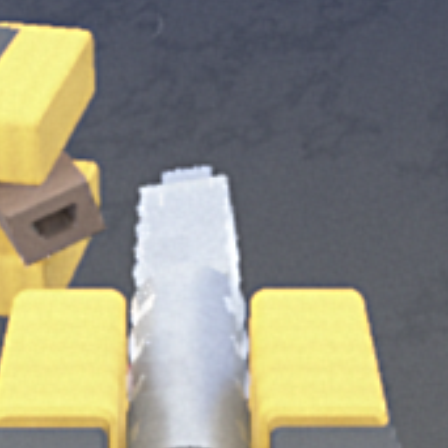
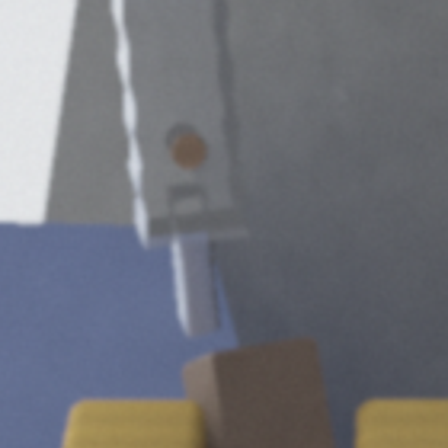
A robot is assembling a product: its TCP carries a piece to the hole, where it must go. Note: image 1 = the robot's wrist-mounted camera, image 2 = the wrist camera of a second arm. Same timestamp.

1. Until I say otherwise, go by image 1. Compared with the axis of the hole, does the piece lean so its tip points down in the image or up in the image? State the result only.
Up
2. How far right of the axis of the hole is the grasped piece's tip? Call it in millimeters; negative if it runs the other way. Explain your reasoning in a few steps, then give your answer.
Tip at (188, 179), hole at (56, 223)
Gap along the axis ≈ 3.4 mm
Pushed straight in, it lands at (178, 169)
Its miss has a component of 123.2 px right
Scale that way ≈ 8.07 px/mm
Offset = 123.2 / 8.07 = 15.3 mm
Answer: 15.3
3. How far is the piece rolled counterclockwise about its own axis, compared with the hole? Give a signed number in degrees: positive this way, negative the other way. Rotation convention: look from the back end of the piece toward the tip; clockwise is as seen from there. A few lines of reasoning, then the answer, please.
Across its tip, its midline runs from (164, 183) to (212, 176)
Matched to the hole, that would run from (165, 186) to (211, 173)
So it's rolled about 8° clockwise
Answer: -8
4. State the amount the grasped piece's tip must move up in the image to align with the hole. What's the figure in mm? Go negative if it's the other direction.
-4.6
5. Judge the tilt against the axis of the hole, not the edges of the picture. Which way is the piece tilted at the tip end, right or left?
Right
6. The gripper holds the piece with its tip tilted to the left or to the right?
The tip is tilted to the right.
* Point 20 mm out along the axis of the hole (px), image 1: (109, 295)
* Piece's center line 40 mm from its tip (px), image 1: (188, 382)
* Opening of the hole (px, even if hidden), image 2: (246, 350)
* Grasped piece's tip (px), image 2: (200, 325)
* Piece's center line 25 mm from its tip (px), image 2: (170, 20)
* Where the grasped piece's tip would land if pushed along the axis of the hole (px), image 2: (207, 367)
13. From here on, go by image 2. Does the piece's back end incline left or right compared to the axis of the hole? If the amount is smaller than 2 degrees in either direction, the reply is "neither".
Right
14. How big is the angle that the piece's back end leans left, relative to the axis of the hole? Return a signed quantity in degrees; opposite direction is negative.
-4
